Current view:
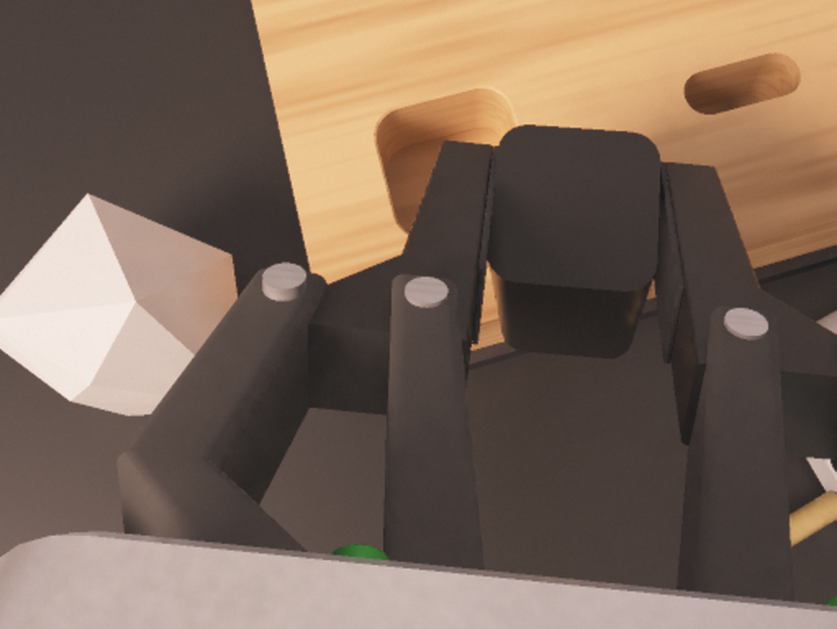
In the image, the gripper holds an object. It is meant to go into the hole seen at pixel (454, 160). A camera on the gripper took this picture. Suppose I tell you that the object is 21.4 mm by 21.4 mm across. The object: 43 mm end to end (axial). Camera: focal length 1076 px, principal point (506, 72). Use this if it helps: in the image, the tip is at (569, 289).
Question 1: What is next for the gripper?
Tilt the object's back end 3 degrees right, pivoting on its tip. Turn it 22 degrees counterclockwise, as seen from its back end. Move the object 21.4 mm left and 20.9 mm away from the camera. Then slide it straight in.

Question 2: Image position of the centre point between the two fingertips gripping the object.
(574, 188)

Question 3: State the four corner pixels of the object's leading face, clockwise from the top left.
(510, 222), (637, 231), (632, 360), (498, 349)

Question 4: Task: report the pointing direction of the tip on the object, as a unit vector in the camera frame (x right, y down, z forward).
[0.04, 0.43, 0.90]

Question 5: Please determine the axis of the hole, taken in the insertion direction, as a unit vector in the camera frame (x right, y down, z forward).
[-0.02, 0.41, 0.91]

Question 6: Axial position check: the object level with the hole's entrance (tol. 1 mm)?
yes

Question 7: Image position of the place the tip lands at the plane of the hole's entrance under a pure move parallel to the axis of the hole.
(569, 290)
